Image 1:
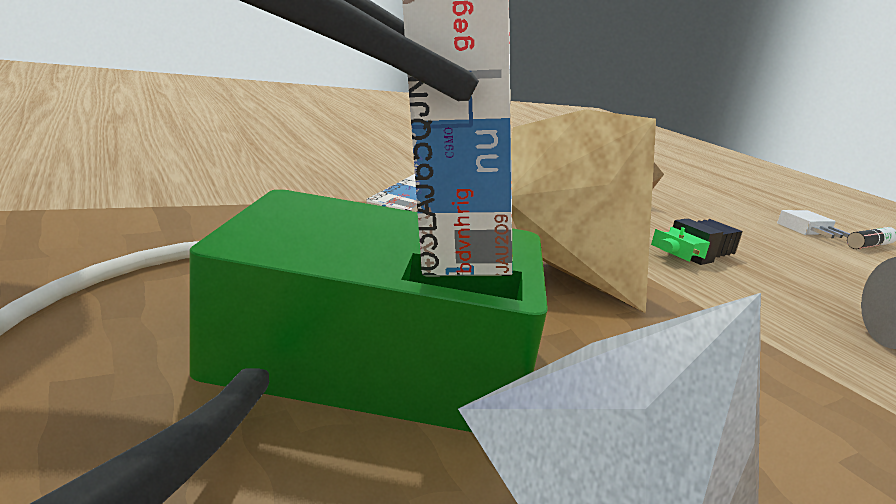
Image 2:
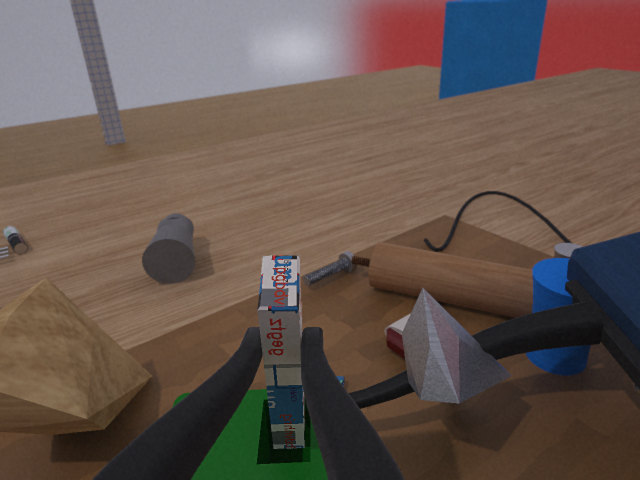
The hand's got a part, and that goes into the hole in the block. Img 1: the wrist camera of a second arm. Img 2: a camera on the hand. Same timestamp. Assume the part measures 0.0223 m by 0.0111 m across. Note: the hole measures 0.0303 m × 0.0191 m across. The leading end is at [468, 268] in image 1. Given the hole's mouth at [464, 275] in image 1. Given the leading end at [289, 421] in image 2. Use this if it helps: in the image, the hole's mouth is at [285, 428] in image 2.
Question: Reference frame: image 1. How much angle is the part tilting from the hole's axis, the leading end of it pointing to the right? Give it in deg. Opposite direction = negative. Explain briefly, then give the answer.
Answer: Leading end at [468, 268]
50 mm back along its center line: [459, 65]
If it were straight, that would be at [502, 66]
The difference has a component of 42.4 px to the left
At about 4.42 px/mm, that's 42.4 / 4.42 = 9.6 mm
Its tail end leans asin(9.6 / 50) = 11° that way, so its leading end points to the right
So: +11

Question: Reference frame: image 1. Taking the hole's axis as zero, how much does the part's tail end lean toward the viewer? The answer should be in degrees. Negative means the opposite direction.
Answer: +2

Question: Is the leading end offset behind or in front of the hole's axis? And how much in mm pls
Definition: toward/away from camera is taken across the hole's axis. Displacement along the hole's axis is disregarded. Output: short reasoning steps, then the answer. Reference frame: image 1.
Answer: Image 1: leading end at [468, 268], hole at [464, 275]
Image 2: leading end at [289, 421], hole at [285, 428]
Let g be the gap along the axis, d the offset away from image 1's camera, and s the offset to the right in image 1
s ≈ 0.7 mm
In image 1 it looks 2.0 mm out along the axis: 0.92 g + 0.39 d = 2.0
In image 2 it looks 2.0 mm across the axis (right is positive): -0.99 d + 0.11 s = 2.0
Solving: g = 3.0 mm, d = -1.9 mm
So: 1.9 mm in front

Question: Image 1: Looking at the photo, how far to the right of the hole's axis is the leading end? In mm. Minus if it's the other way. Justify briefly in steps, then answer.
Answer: Leading end at [468, 268], hole at [464, 275]
Gap along the axis ≈ 3.0 mm
Pushed straight in, it lands at [466, 278]
Its miss has a component of 2.6 px to the right
Scale that way ≈ 3.88 px/mm
Offset = 2.6 / 3.88 = 0.7 mm
So: +0.7

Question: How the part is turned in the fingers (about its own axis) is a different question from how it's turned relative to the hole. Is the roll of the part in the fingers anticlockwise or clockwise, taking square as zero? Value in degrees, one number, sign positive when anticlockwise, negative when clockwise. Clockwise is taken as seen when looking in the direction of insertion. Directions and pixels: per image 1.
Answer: +2

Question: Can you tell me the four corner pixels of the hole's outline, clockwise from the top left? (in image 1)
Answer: [412, 252], [522, 271], [522, 301], [401, 279]

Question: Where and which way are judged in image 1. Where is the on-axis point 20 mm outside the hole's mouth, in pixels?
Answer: [476, 202]

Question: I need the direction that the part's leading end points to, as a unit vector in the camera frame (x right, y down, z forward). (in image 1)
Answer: [0.05, 0.93, 0.37]

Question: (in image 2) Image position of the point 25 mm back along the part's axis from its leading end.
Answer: [287, 381]

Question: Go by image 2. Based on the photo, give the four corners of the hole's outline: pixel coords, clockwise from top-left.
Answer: [263, 399], [310, 397], [310, 461], [256, 464]

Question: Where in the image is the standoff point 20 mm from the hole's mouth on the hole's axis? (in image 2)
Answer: [281, 389]

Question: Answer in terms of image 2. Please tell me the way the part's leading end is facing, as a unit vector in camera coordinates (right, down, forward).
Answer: [0.00, 0.78, 0.62]

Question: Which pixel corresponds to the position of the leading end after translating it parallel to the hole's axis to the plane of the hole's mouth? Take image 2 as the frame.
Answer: [290, 426]
